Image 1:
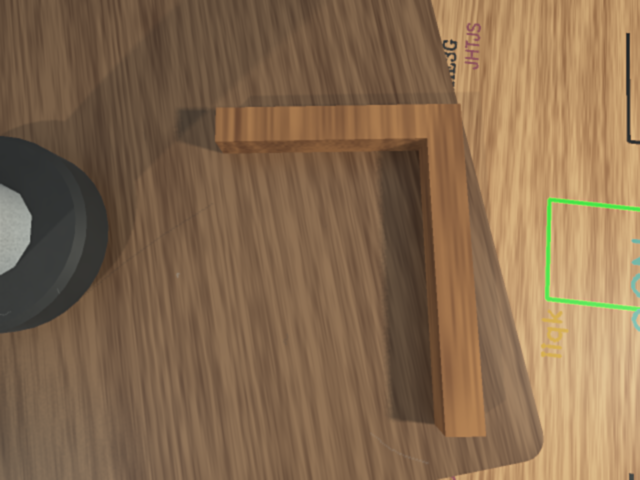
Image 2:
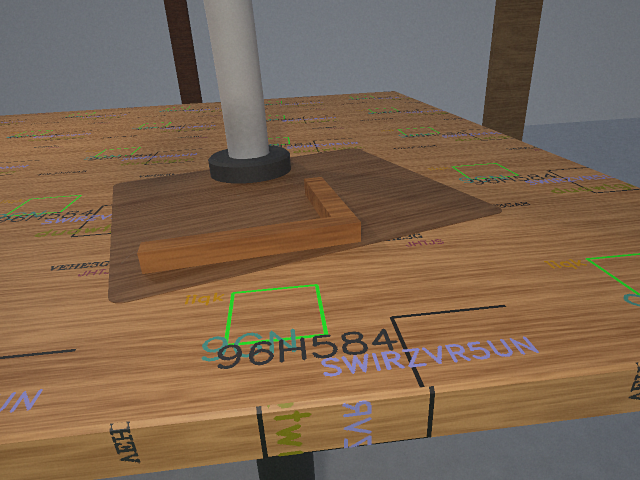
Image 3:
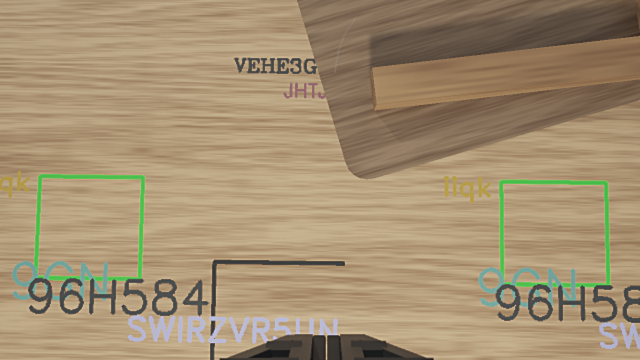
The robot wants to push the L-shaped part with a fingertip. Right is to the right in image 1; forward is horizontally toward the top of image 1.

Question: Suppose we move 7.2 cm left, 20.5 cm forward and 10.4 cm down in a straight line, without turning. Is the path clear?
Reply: Yes
